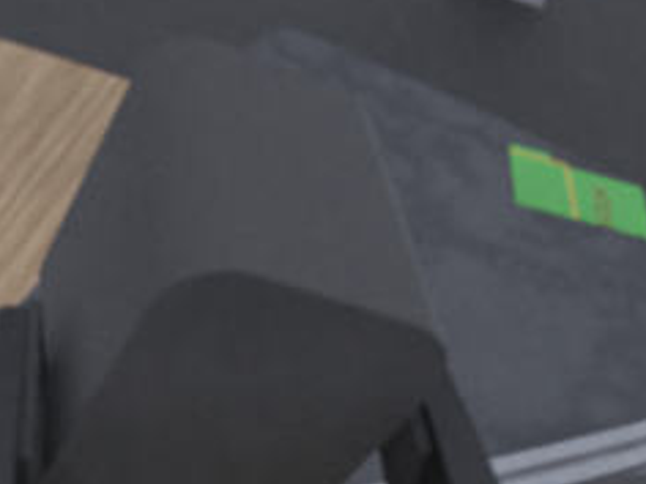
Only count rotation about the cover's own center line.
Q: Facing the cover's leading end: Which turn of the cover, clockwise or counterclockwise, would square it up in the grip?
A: Clockwise
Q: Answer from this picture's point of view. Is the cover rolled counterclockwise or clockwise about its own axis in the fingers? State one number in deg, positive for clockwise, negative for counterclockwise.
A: 22
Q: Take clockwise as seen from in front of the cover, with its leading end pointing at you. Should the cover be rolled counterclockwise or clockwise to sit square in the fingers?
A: Clockwise
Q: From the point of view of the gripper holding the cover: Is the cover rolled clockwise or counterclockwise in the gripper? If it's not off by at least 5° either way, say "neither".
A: Clockwise
